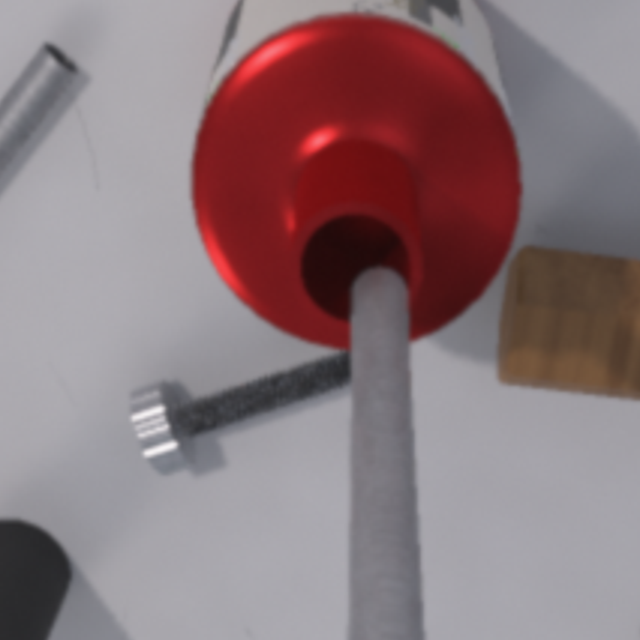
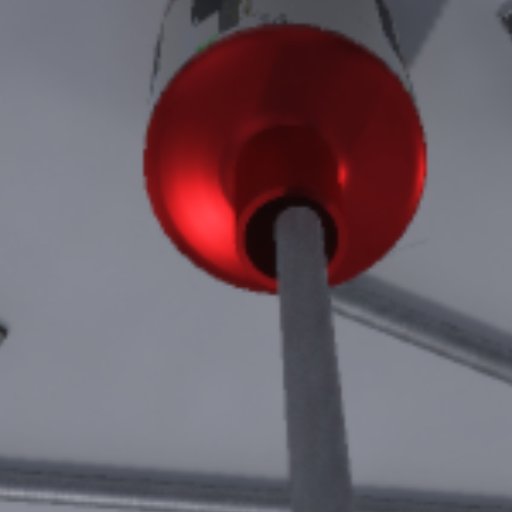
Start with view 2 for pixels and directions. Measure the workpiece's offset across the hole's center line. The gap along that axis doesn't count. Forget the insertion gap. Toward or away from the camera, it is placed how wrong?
Too much toward the camera

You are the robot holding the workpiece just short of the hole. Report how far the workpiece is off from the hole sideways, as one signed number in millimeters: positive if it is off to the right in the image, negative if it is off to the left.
+1.4 mm

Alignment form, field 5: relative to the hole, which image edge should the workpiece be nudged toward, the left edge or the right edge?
Left edge
